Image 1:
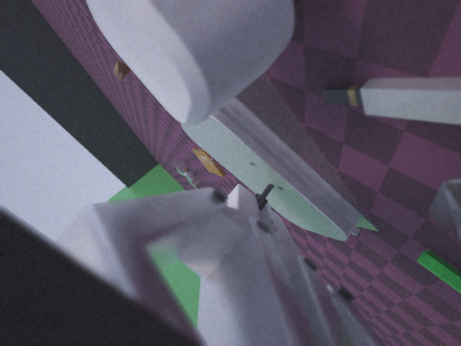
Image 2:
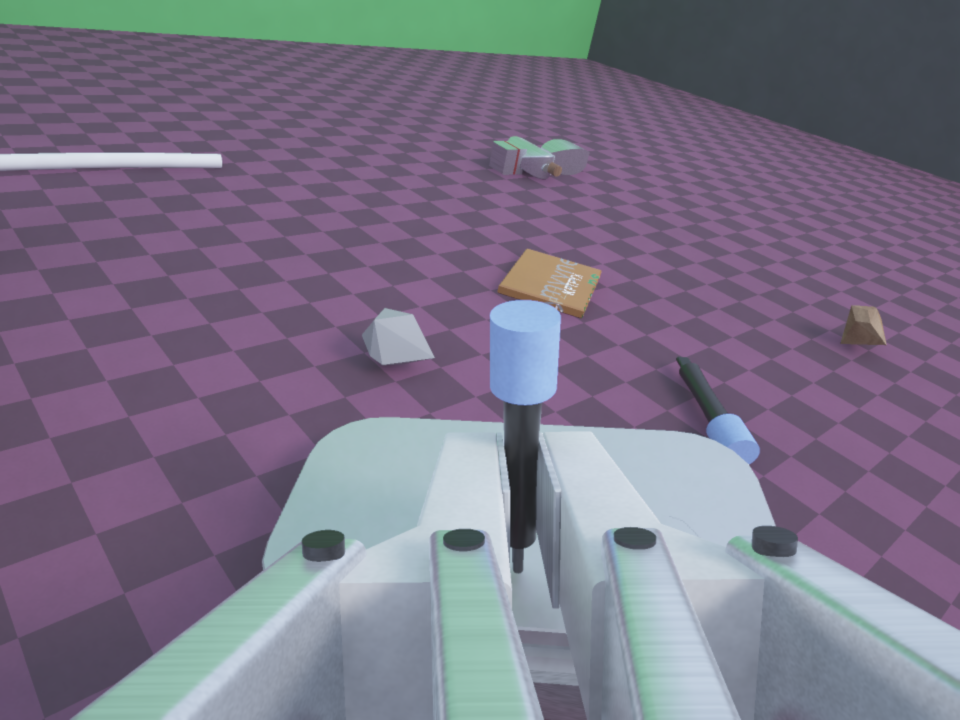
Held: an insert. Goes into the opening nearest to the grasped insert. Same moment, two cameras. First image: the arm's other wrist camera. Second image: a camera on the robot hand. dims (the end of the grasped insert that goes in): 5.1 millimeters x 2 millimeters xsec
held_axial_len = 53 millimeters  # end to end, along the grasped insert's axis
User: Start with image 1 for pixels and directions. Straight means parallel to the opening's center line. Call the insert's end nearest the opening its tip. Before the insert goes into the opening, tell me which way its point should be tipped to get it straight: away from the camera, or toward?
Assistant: Away
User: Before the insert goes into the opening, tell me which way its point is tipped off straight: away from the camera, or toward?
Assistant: Toward
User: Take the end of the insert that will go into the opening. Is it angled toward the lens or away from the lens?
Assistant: Toward the lens
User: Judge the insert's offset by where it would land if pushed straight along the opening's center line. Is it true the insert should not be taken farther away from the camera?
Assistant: No
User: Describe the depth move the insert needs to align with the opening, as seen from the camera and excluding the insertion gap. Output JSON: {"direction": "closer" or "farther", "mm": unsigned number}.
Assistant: {"direction": "farther", "mm": 2.3}
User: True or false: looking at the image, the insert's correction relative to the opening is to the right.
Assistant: True
